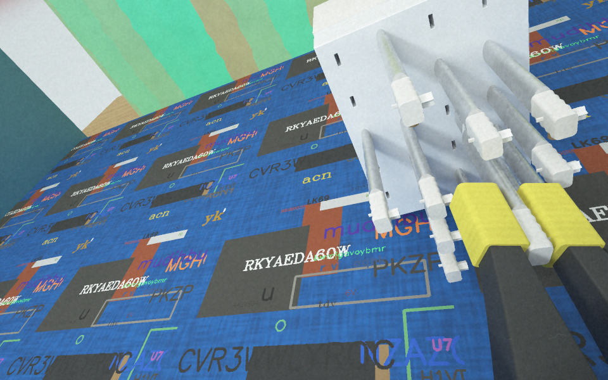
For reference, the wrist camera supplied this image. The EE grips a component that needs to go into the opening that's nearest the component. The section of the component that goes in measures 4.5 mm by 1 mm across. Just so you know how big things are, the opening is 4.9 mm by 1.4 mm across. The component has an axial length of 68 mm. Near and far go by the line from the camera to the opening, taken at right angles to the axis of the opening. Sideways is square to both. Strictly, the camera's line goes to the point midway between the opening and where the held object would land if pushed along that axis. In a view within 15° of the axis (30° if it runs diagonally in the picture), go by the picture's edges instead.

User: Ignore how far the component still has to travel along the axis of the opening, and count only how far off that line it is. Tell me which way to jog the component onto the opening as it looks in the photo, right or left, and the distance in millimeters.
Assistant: Left, 1.6 millimeters

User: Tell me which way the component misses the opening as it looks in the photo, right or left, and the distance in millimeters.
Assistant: Right, 1.6 millimeters

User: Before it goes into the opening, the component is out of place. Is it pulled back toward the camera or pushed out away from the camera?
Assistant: Pulled back

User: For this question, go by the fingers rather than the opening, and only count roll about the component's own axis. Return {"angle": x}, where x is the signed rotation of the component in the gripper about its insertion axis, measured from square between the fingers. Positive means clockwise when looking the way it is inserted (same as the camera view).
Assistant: {"angle": -14}

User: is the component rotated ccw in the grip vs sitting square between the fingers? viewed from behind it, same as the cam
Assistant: yes
